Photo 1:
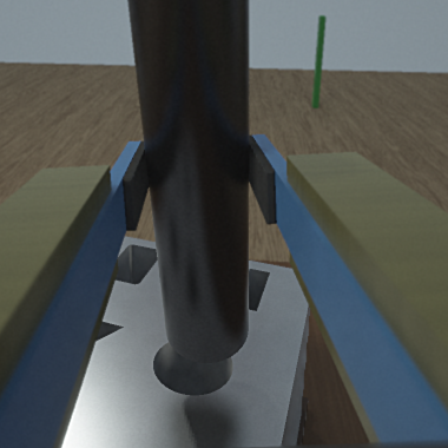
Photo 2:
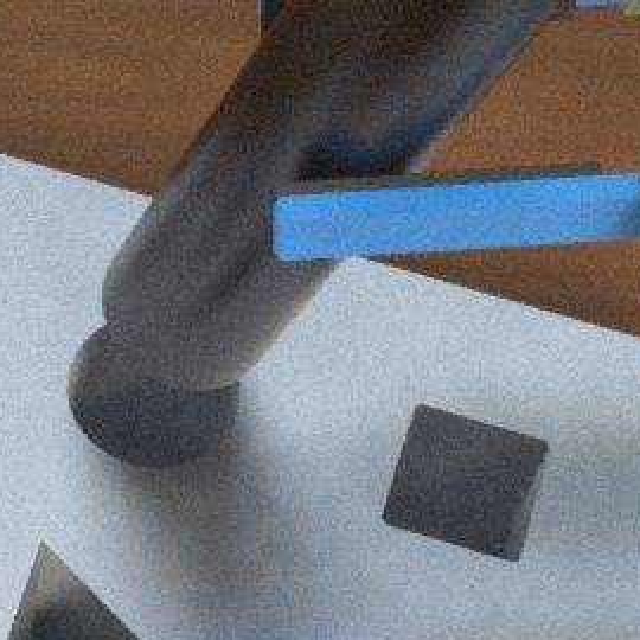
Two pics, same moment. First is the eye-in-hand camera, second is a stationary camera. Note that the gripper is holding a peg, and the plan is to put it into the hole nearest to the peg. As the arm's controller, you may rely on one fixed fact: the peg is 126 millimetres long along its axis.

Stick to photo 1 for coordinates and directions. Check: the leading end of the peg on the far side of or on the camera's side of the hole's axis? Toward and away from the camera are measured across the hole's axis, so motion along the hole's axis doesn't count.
Camera's side
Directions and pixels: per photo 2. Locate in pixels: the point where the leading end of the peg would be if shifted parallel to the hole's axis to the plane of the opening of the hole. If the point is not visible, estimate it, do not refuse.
x=176, y=365
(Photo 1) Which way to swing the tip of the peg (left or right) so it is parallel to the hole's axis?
Left
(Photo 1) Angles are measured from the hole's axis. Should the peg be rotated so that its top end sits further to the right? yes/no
yes
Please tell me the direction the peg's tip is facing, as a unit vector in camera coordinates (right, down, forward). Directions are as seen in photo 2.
[-0.24, 0.33, 0.91]
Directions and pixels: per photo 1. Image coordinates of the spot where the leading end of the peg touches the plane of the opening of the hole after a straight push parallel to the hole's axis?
x=205, y=372
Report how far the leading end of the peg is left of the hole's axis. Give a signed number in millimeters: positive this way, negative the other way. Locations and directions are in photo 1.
-4.7
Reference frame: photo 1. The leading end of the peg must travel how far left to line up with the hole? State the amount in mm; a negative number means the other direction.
+4.7
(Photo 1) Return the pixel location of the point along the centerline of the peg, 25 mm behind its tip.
x=203, y=274
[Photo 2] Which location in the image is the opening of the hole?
x=153, y=389
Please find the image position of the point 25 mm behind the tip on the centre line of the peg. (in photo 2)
x=238, y=240
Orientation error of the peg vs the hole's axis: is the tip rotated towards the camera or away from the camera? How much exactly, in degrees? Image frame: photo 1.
14° away
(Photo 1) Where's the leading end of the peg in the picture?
x=206, y=325
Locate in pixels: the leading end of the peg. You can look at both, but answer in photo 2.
x=186, y=308
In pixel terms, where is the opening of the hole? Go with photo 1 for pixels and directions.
x=192, y=363
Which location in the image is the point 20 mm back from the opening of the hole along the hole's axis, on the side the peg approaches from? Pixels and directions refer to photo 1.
x=193, y=317
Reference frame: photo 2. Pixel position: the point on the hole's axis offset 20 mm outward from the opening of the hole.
x=163, y=332
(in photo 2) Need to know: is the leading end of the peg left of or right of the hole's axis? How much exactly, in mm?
3.0 mm right
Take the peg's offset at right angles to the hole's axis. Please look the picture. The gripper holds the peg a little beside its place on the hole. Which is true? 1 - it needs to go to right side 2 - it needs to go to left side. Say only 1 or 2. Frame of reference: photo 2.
2
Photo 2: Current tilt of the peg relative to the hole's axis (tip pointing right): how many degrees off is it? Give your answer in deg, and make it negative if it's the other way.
-14
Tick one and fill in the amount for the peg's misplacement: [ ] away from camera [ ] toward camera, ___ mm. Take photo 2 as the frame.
Away from camera, 5.3 mm
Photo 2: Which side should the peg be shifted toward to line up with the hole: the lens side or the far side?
the lens side
